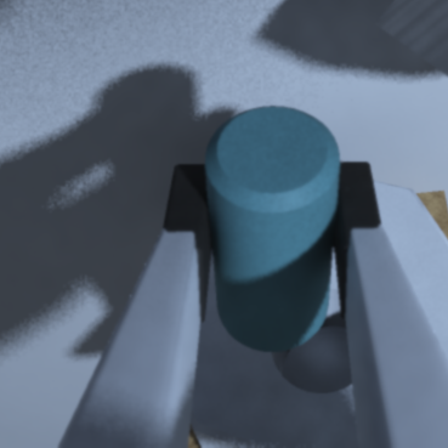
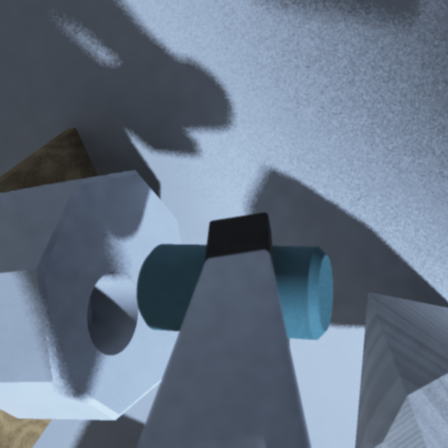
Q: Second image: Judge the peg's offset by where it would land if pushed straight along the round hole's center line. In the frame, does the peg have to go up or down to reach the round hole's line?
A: It has to go down in the frame.
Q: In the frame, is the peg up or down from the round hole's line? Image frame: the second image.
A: It's up from the line in the frame.
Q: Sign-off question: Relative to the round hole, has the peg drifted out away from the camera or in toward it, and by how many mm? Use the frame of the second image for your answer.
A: In toward the camera, 5 mm
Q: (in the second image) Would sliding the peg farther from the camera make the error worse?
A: No
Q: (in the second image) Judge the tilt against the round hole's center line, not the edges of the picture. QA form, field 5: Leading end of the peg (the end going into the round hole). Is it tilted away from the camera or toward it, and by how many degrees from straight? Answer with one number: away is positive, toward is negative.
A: -6°
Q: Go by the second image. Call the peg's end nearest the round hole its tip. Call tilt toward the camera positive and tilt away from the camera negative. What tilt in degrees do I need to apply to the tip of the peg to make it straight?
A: -6°
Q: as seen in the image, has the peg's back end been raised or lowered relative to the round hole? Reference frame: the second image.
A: it's been lowered.
